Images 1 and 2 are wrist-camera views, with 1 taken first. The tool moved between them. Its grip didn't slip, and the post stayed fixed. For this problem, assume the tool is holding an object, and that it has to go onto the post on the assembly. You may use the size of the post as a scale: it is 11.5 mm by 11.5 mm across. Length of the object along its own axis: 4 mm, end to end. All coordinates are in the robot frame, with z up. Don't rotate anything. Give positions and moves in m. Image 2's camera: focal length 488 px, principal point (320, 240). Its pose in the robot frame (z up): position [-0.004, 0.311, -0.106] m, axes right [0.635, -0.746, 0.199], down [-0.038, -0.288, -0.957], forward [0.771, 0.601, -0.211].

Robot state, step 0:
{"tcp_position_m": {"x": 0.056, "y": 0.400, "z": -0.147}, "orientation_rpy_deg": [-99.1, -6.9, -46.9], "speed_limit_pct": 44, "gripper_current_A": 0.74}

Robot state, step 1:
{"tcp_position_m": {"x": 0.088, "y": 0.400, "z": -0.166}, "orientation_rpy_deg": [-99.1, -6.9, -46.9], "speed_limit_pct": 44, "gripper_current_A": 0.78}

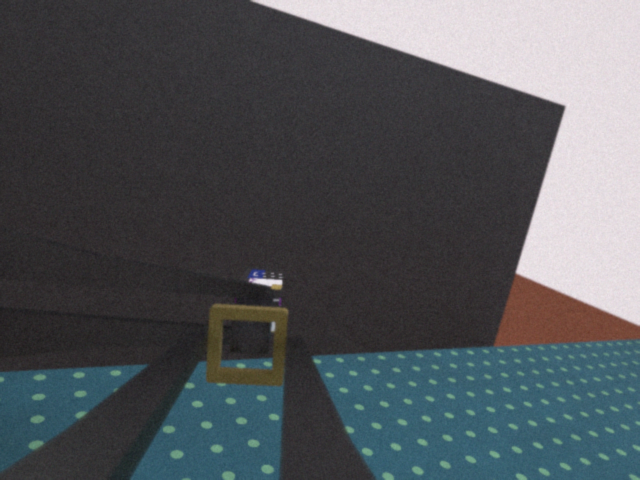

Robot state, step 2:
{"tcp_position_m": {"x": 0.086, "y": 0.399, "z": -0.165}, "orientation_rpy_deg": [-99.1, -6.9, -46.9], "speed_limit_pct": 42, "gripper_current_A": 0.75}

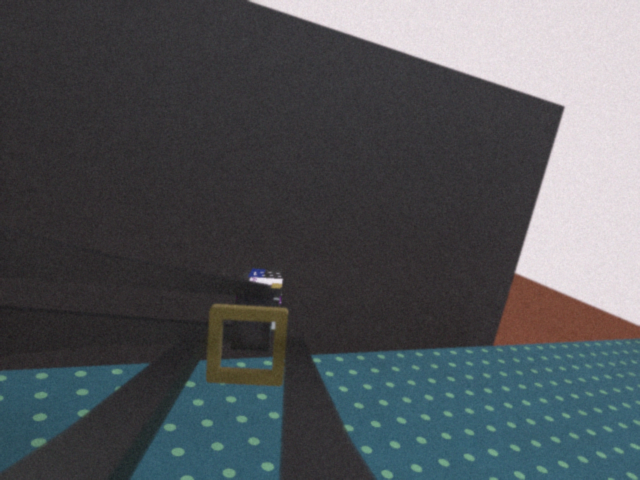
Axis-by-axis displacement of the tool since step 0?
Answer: {"x": 0.030, "y": -0.001, "z": -0.018}
